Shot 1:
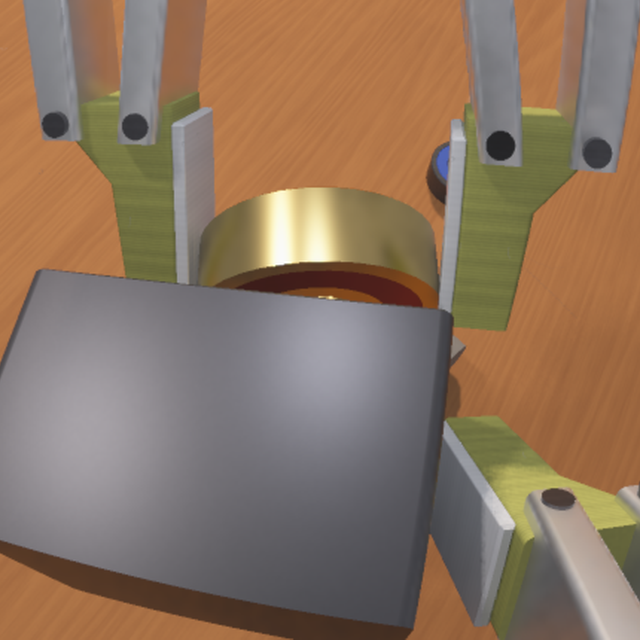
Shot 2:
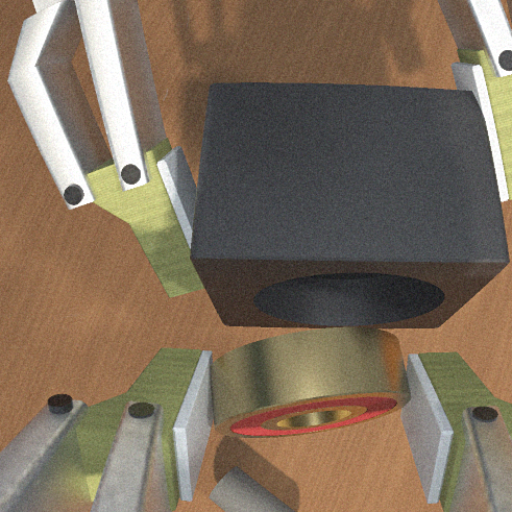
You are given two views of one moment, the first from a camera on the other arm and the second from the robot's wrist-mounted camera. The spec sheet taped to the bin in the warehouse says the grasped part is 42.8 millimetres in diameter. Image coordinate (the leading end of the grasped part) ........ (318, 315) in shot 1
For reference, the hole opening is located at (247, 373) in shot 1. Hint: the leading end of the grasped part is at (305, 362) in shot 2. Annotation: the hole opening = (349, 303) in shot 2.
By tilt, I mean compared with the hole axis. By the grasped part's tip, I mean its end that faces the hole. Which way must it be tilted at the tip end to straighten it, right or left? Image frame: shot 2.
right

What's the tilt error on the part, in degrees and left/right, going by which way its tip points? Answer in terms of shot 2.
10° left

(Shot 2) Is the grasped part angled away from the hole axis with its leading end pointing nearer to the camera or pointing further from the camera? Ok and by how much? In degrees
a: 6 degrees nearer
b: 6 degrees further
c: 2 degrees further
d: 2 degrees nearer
b

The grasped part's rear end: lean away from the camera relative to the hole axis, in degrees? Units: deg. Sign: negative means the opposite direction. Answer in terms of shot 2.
-6

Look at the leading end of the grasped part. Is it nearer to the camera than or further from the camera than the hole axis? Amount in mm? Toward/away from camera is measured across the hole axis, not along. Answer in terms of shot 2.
Further, 1.1 mm

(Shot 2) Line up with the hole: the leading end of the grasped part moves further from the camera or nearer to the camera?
Nearer
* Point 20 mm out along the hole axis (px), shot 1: (270, 272)
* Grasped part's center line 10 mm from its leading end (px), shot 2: (312, 405)
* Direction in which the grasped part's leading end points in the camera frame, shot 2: [-0.13, -0.85, 0.51]
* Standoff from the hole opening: 13.3 mm
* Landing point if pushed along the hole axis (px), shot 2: (306, 305)
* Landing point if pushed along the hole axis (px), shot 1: (305, 385)

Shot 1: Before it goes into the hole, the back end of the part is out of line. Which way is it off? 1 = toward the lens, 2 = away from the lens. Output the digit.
1
